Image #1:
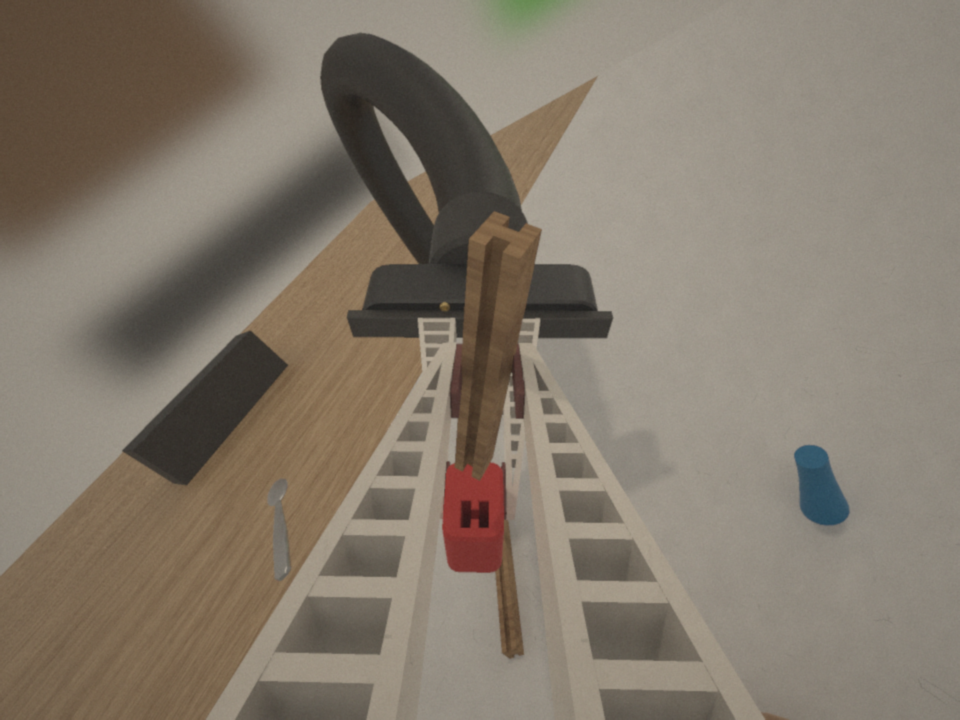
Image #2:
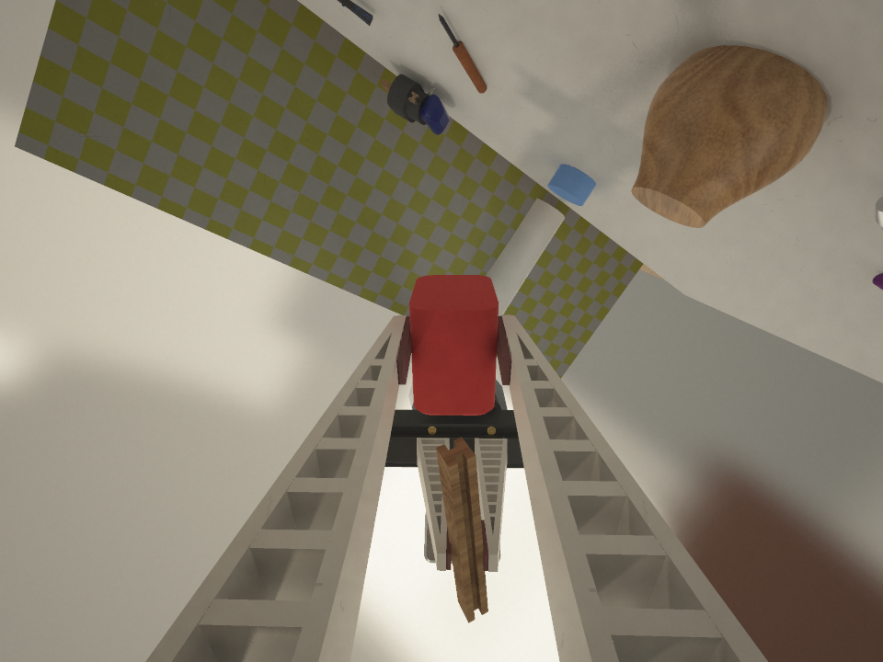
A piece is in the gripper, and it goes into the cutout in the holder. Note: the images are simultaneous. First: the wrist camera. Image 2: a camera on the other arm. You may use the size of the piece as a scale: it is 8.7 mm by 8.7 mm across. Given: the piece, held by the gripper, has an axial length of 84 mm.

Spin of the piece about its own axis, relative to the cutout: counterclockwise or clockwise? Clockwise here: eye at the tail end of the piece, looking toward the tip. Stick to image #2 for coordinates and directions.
clockwise
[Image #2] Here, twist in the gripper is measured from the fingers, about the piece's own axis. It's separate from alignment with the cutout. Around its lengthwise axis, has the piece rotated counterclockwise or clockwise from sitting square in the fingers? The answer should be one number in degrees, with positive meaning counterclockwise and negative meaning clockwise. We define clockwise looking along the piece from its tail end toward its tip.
-27
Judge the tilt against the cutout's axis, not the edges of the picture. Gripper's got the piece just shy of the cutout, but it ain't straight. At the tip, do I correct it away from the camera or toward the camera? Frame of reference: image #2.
Away
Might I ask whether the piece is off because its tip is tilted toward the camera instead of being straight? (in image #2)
Yes
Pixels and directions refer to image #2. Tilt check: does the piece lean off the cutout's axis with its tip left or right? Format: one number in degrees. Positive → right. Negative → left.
-5
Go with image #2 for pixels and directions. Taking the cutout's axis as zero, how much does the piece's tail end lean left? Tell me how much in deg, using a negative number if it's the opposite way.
-5
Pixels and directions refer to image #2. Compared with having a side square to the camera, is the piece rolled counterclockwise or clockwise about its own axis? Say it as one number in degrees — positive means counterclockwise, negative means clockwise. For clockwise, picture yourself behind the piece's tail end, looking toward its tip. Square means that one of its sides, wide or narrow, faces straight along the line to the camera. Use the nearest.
-22
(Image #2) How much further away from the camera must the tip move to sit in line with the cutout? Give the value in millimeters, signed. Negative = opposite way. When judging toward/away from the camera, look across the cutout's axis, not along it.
5.9
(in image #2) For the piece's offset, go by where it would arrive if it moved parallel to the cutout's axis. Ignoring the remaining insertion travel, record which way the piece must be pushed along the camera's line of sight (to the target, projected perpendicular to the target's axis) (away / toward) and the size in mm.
Away, 5.9 mm
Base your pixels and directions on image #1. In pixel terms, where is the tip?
[473, 462]
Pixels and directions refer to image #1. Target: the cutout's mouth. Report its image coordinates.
[474, 513]
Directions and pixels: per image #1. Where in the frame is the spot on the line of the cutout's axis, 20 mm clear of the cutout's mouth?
[473, 482]
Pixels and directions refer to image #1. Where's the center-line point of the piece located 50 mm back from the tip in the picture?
[488, 362]
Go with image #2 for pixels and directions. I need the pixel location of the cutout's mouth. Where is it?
[455, 376]
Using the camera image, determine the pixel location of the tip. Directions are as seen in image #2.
[455, 451]
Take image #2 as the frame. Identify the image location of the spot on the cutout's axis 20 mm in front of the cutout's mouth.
[455, 434]
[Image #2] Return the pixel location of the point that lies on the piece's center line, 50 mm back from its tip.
[467, 554]
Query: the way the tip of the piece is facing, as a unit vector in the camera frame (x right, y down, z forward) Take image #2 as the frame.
[-0.10, -0.87, -0.48]
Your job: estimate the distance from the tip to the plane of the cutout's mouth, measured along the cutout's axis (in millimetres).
21.7 mm
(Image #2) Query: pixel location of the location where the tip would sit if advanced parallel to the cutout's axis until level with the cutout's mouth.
[455, 387]
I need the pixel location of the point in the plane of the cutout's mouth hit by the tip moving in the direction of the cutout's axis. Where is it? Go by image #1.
[475, 497]
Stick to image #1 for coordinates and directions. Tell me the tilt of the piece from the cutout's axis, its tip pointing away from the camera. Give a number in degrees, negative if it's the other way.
7
